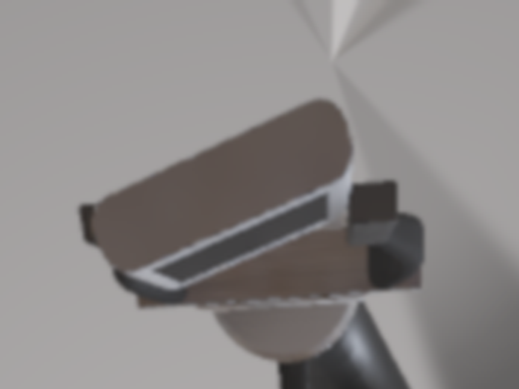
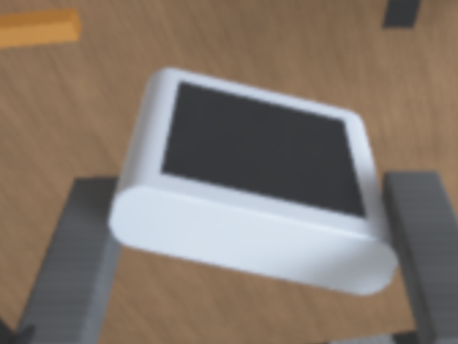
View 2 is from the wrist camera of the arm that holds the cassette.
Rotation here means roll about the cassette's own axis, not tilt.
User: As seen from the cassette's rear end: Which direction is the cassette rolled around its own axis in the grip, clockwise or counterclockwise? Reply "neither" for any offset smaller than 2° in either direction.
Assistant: Clockwise

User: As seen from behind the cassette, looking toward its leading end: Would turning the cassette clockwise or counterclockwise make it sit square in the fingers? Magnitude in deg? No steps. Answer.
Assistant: Counterclockwise, 17°
